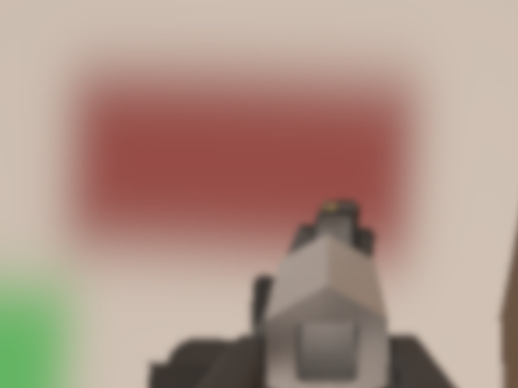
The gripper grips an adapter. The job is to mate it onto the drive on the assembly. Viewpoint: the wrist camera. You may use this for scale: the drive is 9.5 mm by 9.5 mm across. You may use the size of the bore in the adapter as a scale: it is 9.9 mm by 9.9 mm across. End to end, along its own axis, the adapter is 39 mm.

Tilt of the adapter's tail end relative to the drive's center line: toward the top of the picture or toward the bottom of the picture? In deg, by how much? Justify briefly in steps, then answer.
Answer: Leading end at [326, 287]
30 mm back along its center line: [327, 334]
If it were straight, that would be at [319, 316]
The difference has a component of 18.2 px toward the bottom of the picture
At about 5.81 px/mm, that's 18.2 / 5.81 = 3.1 mm
Its tail end leans asin(3.1 / 30) = 6° that way, so its leading end points toward the top of the picture
=> 6 degrees down

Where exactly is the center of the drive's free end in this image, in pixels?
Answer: [333, 243]

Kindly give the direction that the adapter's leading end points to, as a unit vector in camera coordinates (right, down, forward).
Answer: [0.00, -0.33, 0.94]

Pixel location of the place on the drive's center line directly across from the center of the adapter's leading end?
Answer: [323, 281]

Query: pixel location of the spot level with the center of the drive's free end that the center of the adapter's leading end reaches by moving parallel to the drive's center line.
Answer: [336, 247]
